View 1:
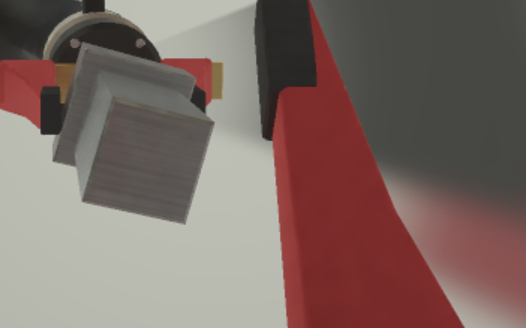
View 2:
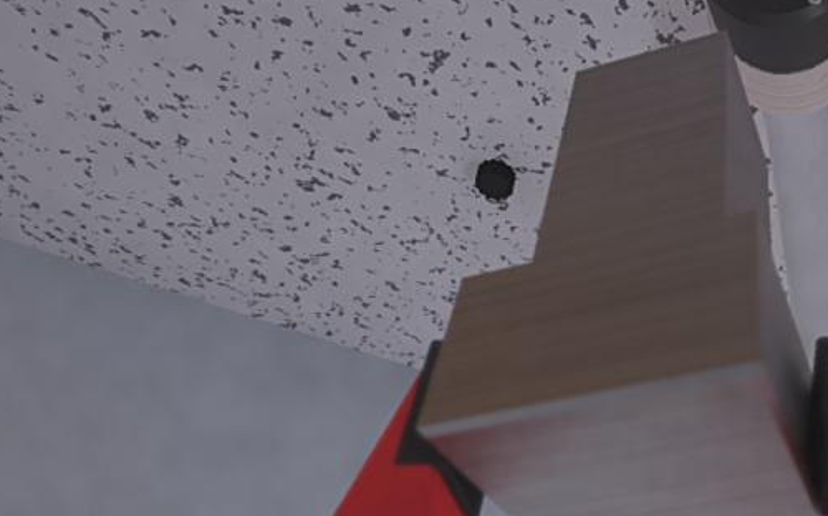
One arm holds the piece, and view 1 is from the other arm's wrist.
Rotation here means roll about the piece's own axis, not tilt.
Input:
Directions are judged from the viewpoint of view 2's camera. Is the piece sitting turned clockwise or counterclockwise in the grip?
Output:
Counterclockwise
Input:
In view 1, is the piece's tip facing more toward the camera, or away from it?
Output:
Toward
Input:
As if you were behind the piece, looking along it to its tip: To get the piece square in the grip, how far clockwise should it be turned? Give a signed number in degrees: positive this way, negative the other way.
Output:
16
